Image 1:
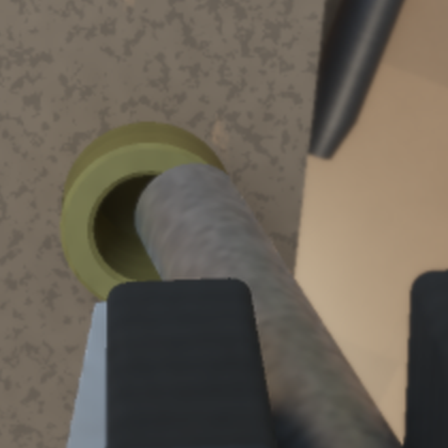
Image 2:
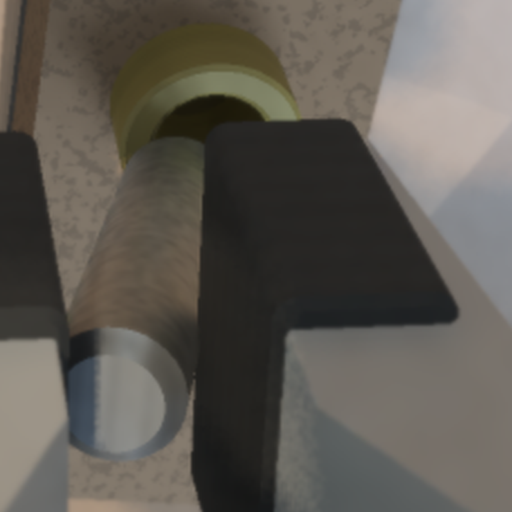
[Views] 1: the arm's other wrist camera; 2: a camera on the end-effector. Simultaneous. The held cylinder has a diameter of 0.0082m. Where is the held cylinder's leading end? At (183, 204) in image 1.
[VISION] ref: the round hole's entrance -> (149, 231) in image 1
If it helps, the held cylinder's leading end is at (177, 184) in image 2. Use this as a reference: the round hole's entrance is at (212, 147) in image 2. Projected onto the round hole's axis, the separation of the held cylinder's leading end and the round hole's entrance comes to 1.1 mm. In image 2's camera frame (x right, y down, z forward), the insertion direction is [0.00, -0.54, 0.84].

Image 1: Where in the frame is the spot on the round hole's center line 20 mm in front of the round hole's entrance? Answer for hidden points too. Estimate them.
(155, 322)

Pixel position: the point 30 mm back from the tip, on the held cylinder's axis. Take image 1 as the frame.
(319, 439)

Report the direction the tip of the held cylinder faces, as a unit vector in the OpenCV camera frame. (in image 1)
[-0.25, -0.55, 0.80]

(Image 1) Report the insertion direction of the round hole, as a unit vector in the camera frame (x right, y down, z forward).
[0.00, -0.36, 0.93]

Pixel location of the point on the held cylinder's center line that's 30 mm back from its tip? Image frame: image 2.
(129, 344)

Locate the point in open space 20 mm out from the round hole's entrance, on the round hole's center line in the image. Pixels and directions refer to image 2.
(259, 306)

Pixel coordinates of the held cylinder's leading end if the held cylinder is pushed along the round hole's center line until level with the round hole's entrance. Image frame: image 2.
(175, 176)

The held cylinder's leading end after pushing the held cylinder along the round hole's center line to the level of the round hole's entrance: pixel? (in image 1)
(182, 199)

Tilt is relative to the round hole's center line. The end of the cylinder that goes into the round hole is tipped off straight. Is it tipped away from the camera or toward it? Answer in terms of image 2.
away

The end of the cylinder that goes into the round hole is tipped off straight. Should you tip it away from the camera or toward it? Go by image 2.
toward

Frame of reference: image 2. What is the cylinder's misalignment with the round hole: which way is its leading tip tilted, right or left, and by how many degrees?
Right, 9.4 degrees

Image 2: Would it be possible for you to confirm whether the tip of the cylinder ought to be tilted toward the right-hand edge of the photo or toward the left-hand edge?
It ought to be tilted toward the left-hand edge.

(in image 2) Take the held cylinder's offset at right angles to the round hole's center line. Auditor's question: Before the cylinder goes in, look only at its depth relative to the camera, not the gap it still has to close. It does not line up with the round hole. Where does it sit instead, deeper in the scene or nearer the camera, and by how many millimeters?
Deeper in the scene, 2 mm

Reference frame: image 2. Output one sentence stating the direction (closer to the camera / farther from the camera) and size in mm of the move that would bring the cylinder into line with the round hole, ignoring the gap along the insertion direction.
Move it 2 mm closer to the camera.

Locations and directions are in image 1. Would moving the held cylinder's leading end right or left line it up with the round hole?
left

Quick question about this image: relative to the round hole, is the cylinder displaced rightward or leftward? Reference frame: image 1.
It's displaced rightward.
